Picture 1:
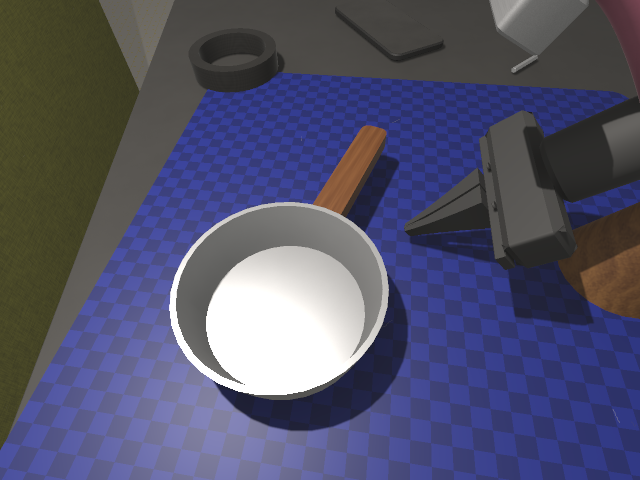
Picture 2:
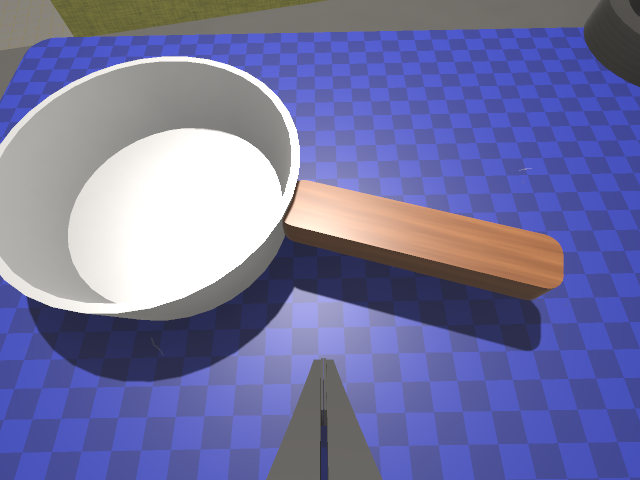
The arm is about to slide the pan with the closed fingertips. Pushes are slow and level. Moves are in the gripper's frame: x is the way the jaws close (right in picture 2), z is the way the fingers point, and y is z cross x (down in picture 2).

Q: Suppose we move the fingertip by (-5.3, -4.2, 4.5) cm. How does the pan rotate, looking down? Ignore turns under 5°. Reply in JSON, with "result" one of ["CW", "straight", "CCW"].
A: {"result": "straight"}
